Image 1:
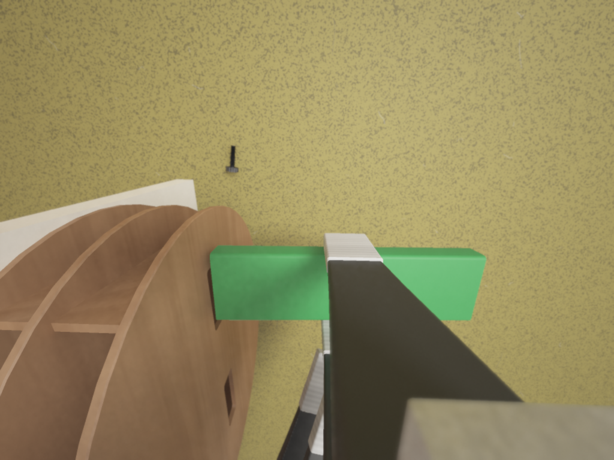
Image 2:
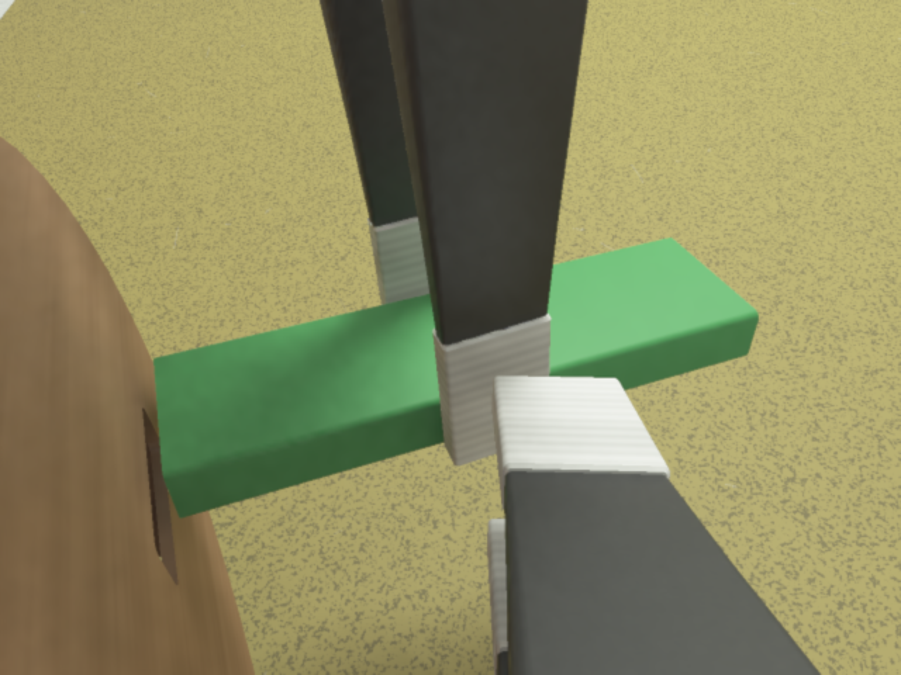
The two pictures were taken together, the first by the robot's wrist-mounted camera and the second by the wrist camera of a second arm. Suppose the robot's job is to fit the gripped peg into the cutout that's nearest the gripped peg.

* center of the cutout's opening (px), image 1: (216, 295)
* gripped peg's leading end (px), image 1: (217, 282)
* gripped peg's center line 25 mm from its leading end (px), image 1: (269, 282)
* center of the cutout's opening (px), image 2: (159, 491)
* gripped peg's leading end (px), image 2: (166, 433)
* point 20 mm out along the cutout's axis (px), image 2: (264, 458)
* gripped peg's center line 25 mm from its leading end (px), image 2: (293, 400)
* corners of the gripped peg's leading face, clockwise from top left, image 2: (152, 354), (169, 399), (181, 522), (162, 476)
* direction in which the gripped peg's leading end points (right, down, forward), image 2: [-0.94, 0.23, -0.25]
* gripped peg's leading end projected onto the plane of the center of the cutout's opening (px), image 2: (148, 438)
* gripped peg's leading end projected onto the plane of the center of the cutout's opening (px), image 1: (211, 282)
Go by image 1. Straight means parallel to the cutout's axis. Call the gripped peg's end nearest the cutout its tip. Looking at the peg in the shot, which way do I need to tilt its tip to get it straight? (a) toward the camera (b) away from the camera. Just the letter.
b
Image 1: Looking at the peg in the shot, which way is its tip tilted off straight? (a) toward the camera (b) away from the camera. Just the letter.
a
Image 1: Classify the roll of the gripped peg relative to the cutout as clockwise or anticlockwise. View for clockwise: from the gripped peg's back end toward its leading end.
clockwise
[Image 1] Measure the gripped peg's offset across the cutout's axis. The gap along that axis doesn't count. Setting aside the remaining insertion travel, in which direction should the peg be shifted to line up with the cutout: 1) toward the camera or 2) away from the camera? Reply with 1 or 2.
2
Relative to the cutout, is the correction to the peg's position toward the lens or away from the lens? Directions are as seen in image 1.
Away from the lens
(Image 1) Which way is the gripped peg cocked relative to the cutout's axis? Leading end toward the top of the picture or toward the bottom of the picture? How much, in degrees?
1.1° down
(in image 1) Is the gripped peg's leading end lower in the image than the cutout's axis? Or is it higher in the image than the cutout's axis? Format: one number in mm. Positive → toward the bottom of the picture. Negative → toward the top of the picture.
-6
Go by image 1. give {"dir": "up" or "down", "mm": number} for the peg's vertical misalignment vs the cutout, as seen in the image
{"dir": "up", "mm": 6}
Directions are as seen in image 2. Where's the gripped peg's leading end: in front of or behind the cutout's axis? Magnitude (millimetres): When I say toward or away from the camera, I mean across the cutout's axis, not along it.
4 mm behind
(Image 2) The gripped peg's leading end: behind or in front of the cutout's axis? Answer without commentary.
behind
